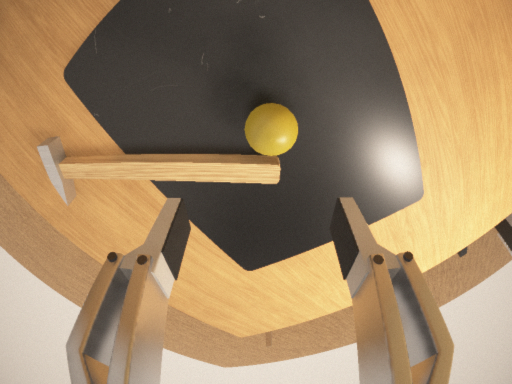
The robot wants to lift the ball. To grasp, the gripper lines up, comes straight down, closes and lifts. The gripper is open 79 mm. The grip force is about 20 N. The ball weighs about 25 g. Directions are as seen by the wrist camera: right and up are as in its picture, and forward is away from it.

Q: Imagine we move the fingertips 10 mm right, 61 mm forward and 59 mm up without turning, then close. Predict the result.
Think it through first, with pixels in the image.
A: Open fingertips: [221, 134] and [318, 134]
Their height above the table: 24 mm
Way in: clear.
The fingers overlap it by 18 mm from their tips.
Width at the pads: 41 mm
Once gripped, the pads press on it about 10° from head-on.
Weight: about 25 g
Center of mass: [271, 129], 2 mm horizontally from the middle of where it's gripped
The pads can hold that.
Answer: It's held firmly, and lifts cleanly.

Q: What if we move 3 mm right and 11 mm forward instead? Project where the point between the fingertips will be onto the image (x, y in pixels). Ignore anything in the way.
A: [265, 212]

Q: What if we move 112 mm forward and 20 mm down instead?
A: [258, 223]

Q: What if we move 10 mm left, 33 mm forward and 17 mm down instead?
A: [244, 234]

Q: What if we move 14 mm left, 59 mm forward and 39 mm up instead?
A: [241, 157]

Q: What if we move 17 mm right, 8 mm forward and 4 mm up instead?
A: [289, 205]

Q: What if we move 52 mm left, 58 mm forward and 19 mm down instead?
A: [193, 230]

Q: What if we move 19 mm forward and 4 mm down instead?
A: [259, 217]

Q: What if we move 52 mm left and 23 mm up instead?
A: [165, 172]
